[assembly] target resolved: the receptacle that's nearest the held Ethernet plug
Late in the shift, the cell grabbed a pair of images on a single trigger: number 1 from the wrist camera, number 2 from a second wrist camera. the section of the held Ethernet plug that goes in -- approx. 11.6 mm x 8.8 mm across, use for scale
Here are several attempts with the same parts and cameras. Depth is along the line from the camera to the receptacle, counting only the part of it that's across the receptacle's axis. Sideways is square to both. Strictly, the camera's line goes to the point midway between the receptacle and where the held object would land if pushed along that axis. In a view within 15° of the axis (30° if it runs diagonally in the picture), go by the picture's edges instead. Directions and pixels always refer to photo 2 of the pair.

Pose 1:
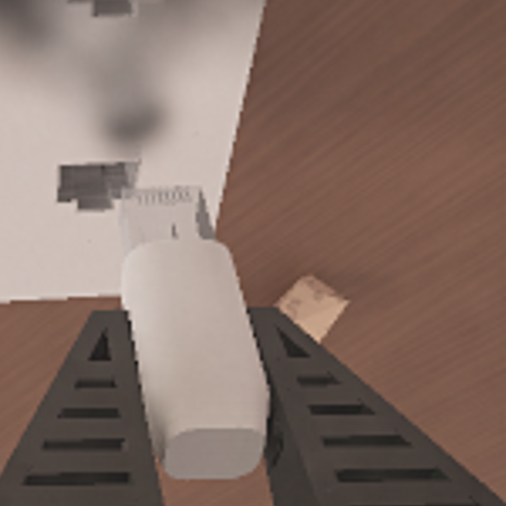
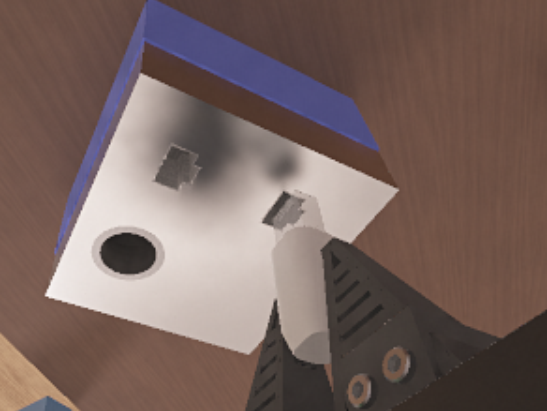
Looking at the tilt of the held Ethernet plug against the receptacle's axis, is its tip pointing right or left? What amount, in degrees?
right, 2°
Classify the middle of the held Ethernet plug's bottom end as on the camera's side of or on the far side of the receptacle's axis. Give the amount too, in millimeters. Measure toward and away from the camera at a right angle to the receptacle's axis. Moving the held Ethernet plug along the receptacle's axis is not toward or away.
camera's side, 7 mm
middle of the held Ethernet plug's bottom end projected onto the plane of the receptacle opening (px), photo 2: (288,188)

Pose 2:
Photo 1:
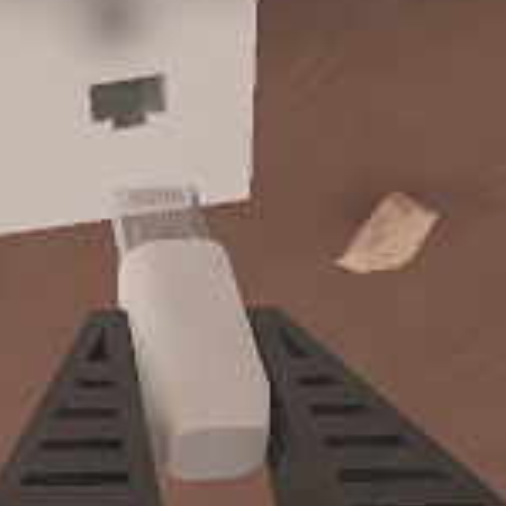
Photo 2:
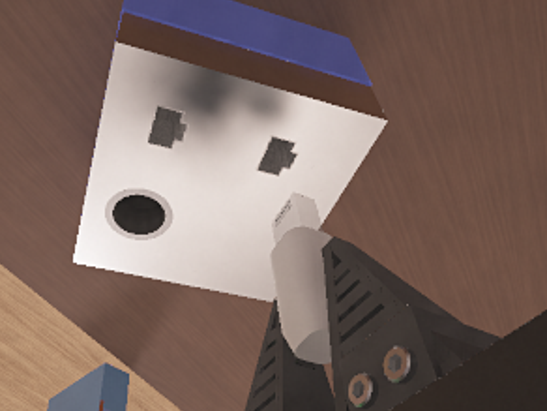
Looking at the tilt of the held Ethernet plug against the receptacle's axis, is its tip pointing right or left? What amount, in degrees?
left, 1°
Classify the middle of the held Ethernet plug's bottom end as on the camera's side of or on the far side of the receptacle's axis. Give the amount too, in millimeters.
far side, 1 mm
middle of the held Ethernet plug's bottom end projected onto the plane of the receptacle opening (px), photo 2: (281,157)

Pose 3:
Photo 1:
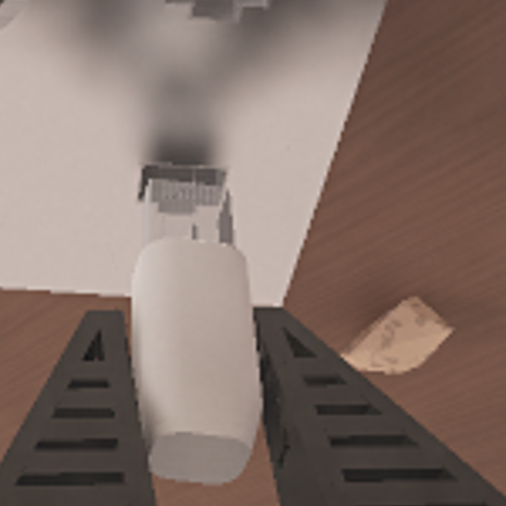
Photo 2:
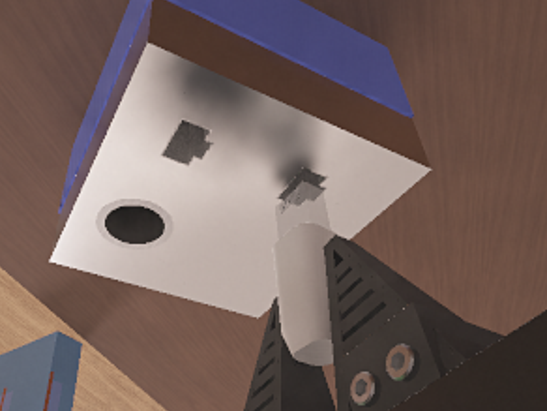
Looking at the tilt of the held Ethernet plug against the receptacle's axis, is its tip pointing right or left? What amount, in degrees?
0°
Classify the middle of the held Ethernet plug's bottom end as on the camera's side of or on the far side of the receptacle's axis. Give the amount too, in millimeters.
camera's side, 1 mm
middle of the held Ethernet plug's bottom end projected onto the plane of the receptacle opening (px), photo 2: (296,185)

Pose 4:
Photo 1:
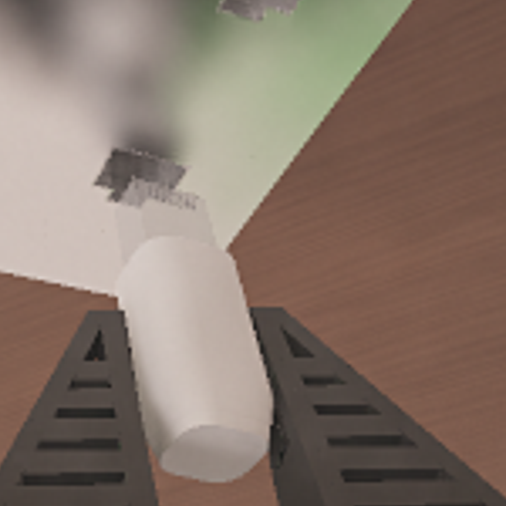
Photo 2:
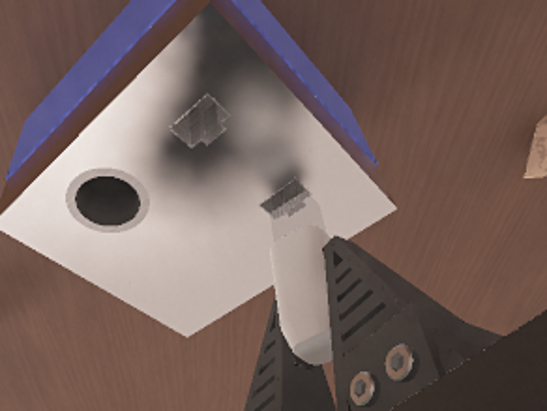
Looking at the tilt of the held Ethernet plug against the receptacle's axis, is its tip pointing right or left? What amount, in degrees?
right, 2°
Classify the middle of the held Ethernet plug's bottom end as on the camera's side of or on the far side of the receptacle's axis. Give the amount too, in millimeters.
camera's side, 1 mm
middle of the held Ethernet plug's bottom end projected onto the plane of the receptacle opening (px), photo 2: (290,195)

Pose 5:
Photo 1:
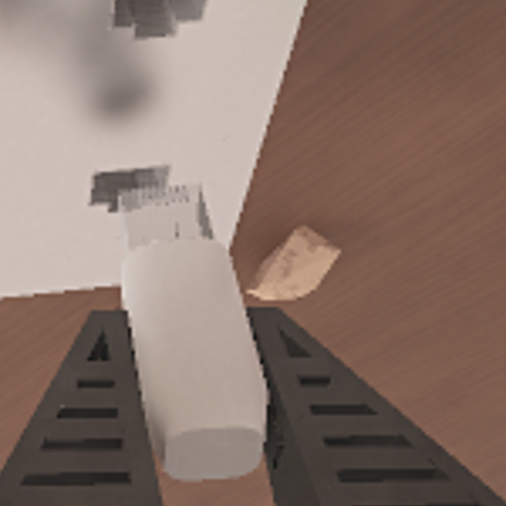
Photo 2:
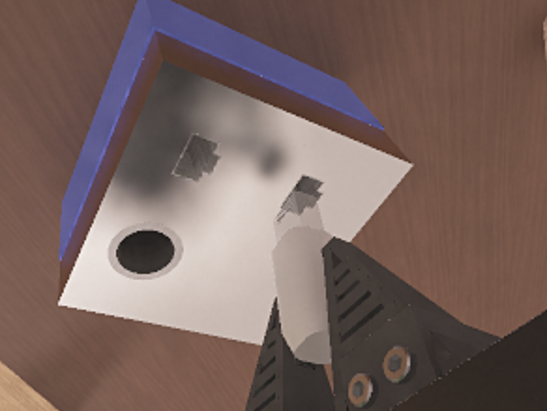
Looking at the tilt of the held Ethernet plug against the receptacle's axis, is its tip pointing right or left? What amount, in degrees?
right, 9°
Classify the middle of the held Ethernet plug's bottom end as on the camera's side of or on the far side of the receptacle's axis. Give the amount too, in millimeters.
camera's side, 7 mm
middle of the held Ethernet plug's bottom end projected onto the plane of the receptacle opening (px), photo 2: (282,185)
